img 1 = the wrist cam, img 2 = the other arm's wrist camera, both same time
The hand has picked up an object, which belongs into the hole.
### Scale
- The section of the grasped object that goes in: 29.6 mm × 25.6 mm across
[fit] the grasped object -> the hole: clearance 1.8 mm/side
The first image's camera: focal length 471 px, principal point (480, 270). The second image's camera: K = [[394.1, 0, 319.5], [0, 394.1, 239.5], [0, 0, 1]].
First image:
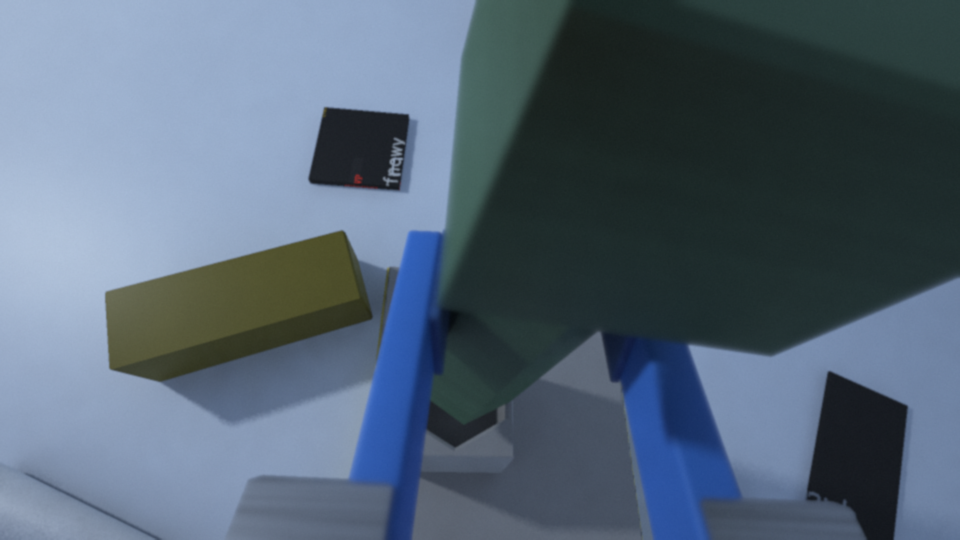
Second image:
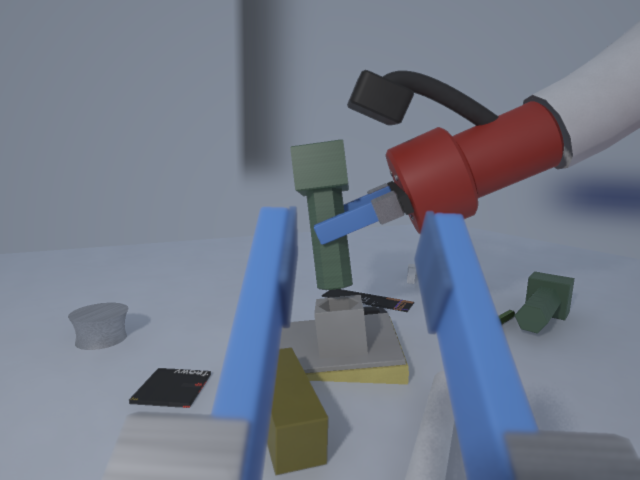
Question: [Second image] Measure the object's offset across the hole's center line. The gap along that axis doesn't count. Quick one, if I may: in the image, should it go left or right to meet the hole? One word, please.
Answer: right
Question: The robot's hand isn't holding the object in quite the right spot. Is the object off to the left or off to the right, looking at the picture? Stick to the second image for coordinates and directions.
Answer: It's off to the left.
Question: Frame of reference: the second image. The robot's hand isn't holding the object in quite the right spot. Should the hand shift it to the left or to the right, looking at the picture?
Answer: It should shift it to the right.
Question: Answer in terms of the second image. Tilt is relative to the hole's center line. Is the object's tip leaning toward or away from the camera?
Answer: It's leaning toward the camera.
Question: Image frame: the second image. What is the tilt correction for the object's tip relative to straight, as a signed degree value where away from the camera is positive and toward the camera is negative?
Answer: +11°
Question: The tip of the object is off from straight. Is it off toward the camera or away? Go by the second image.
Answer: toward
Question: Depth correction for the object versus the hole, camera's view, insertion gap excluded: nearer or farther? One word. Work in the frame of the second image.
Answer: nearer
